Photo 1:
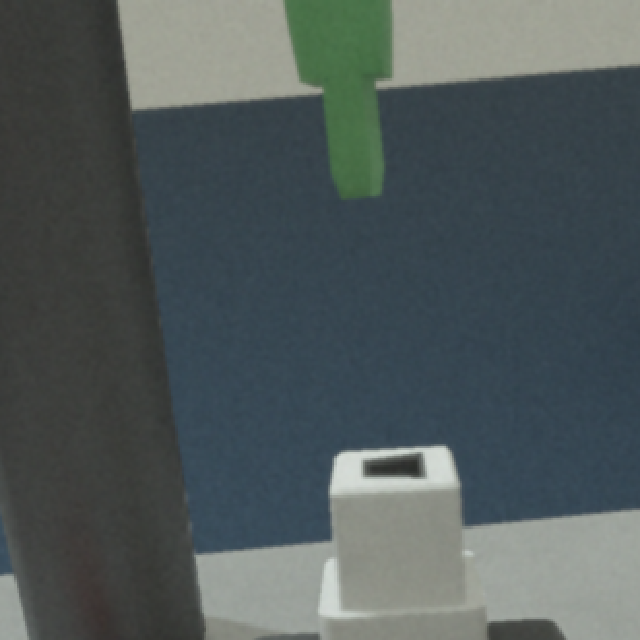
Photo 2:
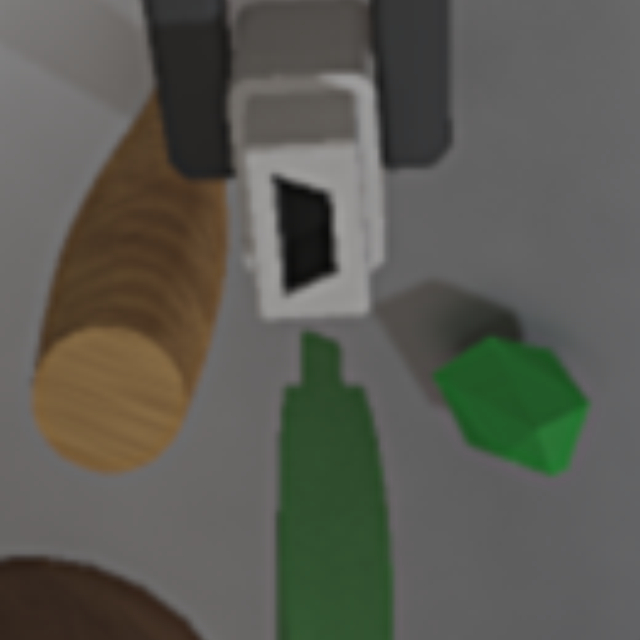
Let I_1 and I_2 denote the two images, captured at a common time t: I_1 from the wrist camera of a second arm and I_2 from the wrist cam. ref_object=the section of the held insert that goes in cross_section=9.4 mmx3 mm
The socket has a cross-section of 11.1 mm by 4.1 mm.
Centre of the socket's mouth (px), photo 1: (394, 466)
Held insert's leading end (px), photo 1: (360, 197)
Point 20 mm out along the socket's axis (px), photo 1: (378, 201)
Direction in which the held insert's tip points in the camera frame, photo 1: [0.10, 0.96, 0.27]
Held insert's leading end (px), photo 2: (318, 367)
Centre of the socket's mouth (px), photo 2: (306, 234)
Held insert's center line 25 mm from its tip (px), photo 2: (332, 580)
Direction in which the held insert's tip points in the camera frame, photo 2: [-0.01, -0.52, 0.86]
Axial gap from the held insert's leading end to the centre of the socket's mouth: 20.4 mm
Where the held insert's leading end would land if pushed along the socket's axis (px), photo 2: (321, 226)
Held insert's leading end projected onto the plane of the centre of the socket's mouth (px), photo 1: (377, 469)
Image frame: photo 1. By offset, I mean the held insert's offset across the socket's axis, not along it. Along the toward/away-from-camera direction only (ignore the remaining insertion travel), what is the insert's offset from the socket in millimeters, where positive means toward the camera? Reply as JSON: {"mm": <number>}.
{"mm": 0.7}
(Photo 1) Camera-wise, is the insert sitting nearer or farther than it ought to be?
nearer
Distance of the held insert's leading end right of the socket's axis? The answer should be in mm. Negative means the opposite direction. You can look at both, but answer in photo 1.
-1.3
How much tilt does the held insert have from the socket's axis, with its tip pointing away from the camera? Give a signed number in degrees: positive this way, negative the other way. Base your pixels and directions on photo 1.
0
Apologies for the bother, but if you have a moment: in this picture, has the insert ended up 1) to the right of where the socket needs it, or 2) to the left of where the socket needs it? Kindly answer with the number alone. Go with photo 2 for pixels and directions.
1
